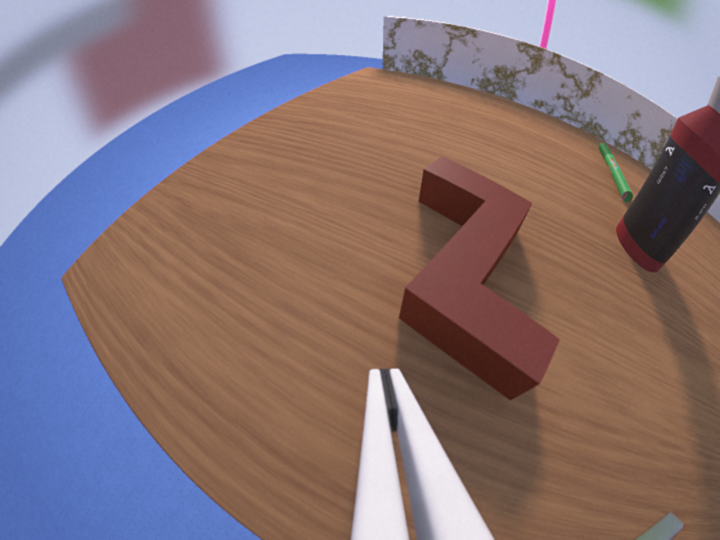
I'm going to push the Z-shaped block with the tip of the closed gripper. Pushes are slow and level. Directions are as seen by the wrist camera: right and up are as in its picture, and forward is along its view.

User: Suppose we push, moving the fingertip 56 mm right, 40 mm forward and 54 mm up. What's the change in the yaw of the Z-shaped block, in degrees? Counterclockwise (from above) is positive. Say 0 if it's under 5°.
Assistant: 0
